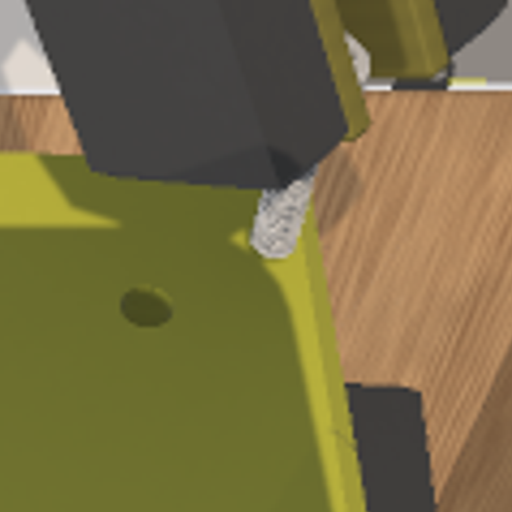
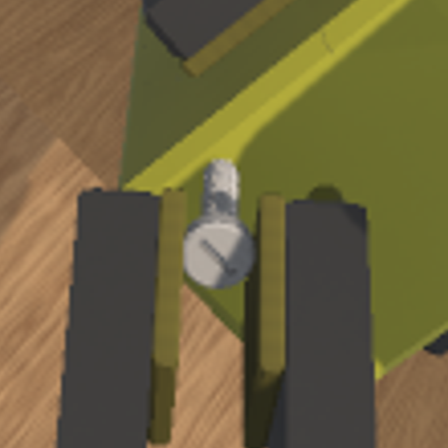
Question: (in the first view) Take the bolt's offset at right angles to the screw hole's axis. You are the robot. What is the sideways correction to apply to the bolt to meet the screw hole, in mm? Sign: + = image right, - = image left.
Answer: -7.1 mm

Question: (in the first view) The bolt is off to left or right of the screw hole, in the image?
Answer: Right

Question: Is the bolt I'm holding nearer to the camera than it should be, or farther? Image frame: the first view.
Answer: It's farther than it should be.

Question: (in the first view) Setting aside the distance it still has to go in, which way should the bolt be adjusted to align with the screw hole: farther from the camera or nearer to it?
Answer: Nearer
